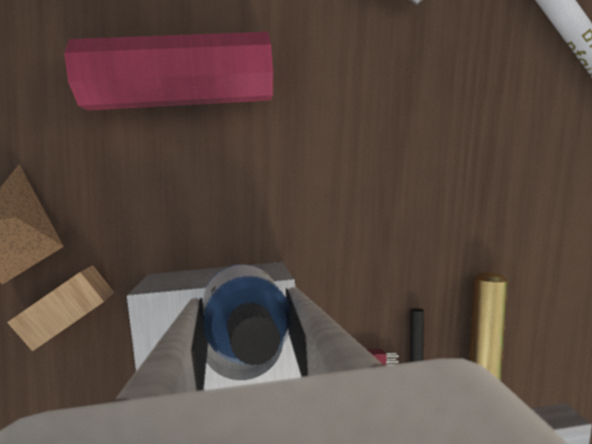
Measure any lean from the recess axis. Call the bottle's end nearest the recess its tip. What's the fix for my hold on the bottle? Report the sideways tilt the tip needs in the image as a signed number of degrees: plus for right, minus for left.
4.7°
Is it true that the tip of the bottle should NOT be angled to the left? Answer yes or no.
yes
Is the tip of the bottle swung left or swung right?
It's swung left.
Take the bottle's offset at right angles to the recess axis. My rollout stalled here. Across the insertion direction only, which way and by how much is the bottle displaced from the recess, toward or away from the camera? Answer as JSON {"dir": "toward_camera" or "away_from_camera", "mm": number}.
{"dir": "toward_camera", "mm": 17.1}
